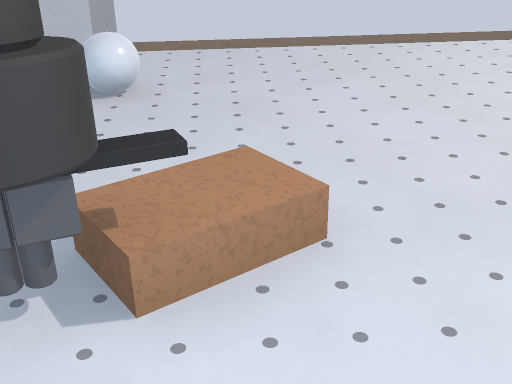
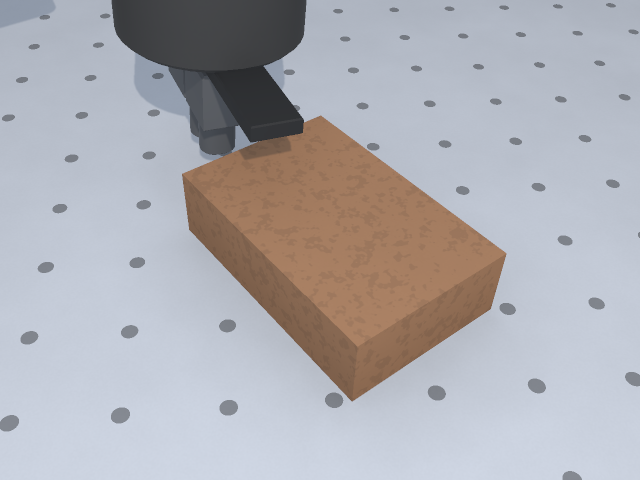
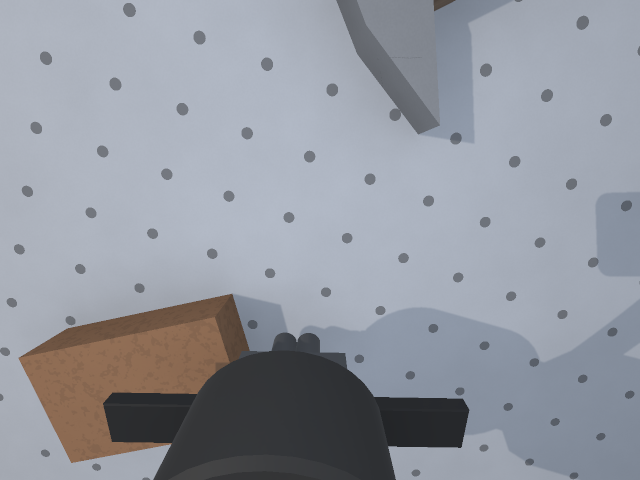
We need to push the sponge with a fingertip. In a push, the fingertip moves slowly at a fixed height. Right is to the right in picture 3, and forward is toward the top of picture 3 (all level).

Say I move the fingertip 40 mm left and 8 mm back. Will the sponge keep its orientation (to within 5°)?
Yes.

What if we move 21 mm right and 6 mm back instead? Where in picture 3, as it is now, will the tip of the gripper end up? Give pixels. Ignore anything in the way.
(337, 354)

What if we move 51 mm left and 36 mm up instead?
(163, 394)

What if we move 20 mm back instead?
(297, 376)

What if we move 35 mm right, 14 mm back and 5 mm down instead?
(360, 360)
